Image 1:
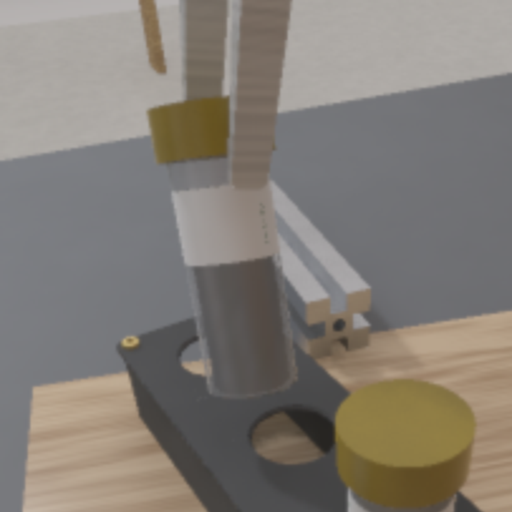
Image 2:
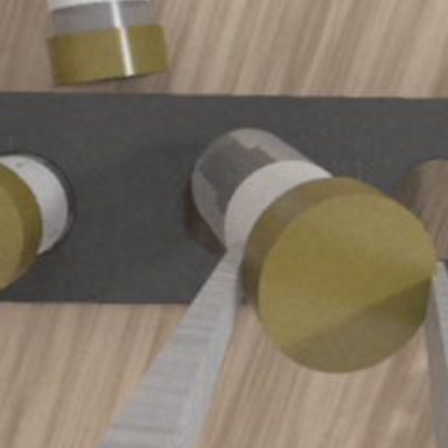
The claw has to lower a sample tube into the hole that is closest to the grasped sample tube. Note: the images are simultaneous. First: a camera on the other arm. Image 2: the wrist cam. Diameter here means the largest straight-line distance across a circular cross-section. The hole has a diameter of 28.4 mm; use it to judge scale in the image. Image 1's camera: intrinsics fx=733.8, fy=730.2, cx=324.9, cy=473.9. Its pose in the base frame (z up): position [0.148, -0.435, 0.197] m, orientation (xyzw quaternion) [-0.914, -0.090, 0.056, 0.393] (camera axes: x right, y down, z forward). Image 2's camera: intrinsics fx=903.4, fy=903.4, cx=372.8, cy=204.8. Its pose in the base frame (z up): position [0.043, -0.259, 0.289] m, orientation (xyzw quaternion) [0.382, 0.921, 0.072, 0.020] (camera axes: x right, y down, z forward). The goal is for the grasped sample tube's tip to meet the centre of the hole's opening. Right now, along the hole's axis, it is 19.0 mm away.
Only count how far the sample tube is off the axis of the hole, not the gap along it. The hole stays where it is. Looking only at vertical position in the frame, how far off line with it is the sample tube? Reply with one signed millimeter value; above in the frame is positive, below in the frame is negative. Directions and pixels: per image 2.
+9.6 mm
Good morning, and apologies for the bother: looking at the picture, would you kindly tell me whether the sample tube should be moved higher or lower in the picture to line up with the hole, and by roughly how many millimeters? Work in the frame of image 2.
Lower, by 9.6 mm
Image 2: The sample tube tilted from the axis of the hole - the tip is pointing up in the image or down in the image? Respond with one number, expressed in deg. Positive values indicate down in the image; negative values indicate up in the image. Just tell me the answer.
-7
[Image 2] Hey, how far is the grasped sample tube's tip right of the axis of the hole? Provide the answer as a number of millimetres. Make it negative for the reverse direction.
6.3
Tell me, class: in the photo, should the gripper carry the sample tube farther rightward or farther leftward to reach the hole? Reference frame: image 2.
It should carry it farther leftward.
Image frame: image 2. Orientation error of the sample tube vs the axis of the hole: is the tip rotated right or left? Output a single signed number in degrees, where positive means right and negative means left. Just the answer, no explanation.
-20
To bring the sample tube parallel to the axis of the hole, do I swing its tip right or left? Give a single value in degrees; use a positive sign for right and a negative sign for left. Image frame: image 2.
20
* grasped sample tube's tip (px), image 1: (253, 387)
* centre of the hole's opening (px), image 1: (294, 432)
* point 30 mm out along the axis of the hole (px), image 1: (288, 356)
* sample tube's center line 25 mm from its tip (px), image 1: (240, 306)
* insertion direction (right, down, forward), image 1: [0.03, 0.73, 0.69]
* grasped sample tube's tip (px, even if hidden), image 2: (245, 182)
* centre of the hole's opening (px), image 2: (232, 208)
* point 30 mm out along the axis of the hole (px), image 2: (215, 226)
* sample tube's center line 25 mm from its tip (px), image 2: (271, 206)
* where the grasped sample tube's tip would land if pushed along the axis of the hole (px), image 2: (254, 173)
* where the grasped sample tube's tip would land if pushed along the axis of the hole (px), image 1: (259, 433)
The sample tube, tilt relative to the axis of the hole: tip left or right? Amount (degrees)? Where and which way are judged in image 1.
3 degrees right
